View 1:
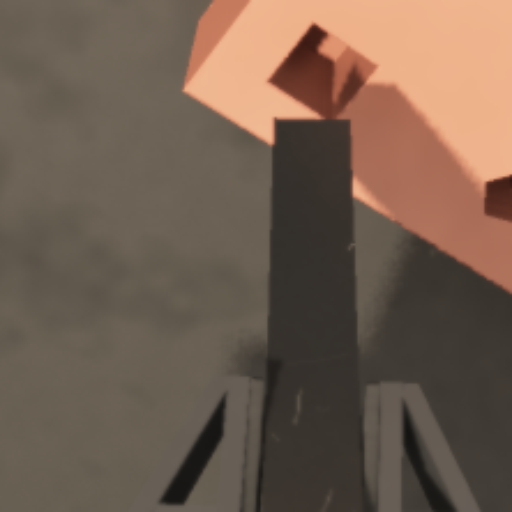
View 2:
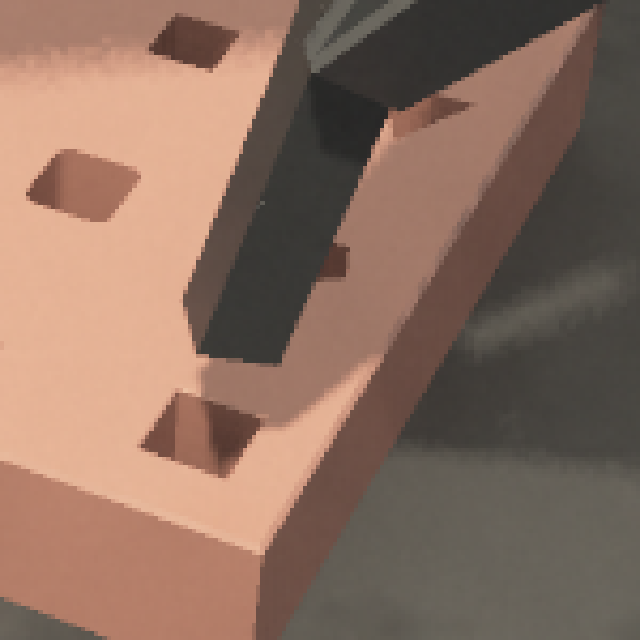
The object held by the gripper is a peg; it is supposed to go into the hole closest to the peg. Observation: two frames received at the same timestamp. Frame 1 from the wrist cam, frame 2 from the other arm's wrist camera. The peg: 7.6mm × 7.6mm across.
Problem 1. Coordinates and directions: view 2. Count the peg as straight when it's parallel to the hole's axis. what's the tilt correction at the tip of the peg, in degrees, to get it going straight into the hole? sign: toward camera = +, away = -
-5.0°

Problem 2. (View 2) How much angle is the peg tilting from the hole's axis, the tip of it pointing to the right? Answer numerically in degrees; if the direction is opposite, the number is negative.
-14.2

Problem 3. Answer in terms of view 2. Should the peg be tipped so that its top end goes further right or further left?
left

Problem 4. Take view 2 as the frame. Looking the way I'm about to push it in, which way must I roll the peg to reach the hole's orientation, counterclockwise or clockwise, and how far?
Clockwise, 33.2°.

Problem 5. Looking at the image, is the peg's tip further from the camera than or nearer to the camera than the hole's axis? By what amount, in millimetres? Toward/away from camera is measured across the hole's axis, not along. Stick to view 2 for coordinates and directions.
Nearer, 0.6 mm

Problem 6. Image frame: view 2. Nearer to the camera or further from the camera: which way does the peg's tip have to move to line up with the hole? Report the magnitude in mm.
Further, 0.6 mm
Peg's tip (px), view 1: [310, 146]
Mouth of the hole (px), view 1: [322, 75]
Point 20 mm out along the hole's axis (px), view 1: [320, 167]
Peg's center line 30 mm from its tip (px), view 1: [311, 391]
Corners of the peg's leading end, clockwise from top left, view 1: [273, 117], [350, 119], [346, 173], [272, 171]
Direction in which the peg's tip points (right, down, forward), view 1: [-0.05, -0.73, 0.68]
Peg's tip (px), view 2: [230, 332]
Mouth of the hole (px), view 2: [201, 432]
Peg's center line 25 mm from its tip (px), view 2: [326, 100]
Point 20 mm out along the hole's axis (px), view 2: [215, 266]
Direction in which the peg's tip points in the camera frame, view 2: [-0.23, 0.69, 0.68]
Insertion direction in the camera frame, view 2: [0.03, 0.68, 0.74]
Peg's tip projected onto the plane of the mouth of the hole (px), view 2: [220, 438]
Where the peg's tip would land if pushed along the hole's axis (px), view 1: [313, 87]

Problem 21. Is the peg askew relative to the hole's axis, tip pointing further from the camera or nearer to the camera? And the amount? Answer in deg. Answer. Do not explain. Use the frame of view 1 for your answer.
Nearer, 14.9 degrees

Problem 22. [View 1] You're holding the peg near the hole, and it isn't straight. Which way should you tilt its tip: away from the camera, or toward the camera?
away

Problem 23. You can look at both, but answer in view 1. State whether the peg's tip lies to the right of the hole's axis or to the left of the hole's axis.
Left
